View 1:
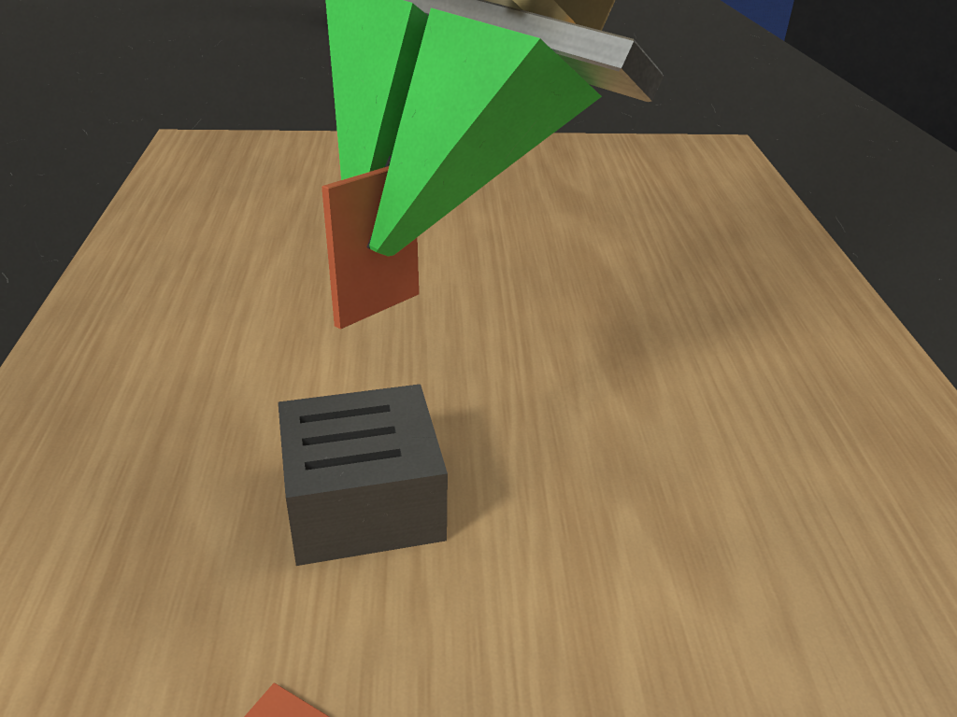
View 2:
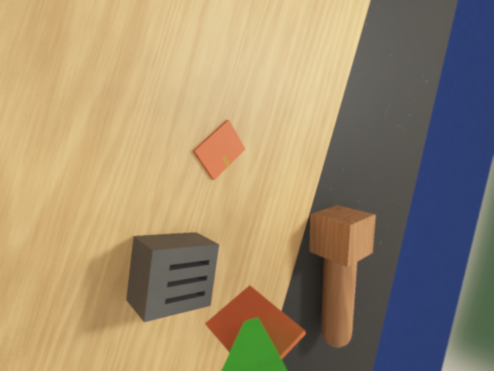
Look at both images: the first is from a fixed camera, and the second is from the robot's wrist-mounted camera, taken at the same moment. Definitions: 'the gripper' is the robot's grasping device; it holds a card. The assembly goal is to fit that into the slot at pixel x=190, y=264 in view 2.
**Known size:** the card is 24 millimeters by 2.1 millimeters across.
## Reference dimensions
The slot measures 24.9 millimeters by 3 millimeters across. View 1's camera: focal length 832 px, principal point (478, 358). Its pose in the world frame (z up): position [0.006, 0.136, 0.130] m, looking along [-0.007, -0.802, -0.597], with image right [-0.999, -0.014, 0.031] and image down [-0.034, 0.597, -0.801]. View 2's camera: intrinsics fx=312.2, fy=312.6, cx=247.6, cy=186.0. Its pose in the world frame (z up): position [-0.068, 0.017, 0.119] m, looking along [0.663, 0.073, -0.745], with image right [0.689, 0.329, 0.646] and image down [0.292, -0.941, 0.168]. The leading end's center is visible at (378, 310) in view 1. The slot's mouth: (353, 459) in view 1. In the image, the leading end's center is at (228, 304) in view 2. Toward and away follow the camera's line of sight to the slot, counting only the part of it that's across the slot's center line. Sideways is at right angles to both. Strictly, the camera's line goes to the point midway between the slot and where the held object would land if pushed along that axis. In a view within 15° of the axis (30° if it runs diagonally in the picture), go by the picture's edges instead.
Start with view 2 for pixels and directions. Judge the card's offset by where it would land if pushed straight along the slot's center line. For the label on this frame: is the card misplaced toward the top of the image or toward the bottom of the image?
Bottom

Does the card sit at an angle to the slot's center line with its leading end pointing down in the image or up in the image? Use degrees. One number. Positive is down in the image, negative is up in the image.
-5.7

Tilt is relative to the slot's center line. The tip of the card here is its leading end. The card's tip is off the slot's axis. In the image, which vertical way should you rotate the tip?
Down

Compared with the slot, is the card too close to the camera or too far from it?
Too close

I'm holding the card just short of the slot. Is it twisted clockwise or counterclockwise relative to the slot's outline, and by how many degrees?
Counterclockwise, 34.2 degrees.

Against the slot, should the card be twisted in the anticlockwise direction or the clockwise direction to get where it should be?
clockwise
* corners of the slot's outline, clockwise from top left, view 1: (304, 462), (400, 448), (401, 456), (305, 470)
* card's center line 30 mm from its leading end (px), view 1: (370, 182)
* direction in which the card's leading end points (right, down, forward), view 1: [-0.01, 0.87, 0.50]
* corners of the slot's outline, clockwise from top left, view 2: (169, 265), (209, 259), (208, 264), (169, 270)
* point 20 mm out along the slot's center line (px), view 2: (210, 279)
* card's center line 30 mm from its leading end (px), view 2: (278, 352)
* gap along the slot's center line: 45.7 mm
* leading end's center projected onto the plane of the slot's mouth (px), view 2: (176, 265)
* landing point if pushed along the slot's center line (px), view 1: (385, 456)
